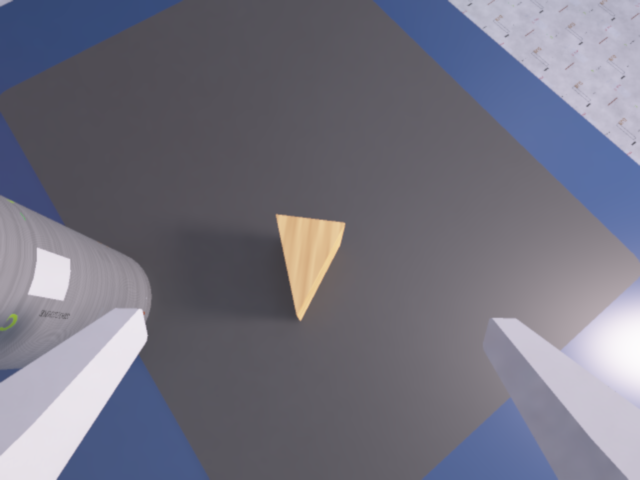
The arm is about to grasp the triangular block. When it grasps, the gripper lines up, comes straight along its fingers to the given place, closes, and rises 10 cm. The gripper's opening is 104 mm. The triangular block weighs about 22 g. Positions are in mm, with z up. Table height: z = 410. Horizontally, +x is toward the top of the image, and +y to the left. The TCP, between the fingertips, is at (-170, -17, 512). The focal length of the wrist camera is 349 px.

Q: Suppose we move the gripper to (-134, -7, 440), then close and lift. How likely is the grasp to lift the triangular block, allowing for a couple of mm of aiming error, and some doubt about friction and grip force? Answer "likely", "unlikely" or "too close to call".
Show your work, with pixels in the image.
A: Open fingertips: (198, 261) and (394, 266)
Their height above the table: 30 mm
Way in: clear.
The fingers overlap it by 19 mm from their tips.
Width at the pads: 22 mm
Once gripped, the pads press on it about 20° from head-on.
Weight: about 22 g
Center of mass: (307, 258)
The pads can hold that.
Answer: likely

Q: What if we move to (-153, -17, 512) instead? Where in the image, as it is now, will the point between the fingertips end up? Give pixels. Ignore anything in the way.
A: (316, 269)

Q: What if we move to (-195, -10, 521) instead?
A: (288, 423)

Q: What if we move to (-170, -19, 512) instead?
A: (324, 327)

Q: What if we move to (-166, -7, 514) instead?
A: (282, 312)

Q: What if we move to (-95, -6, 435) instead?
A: (296, 199)

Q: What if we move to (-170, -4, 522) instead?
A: (269, 322)

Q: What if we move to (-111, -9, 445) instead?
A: (300, 220)

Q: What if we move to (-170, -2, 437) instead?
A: (286, 334)
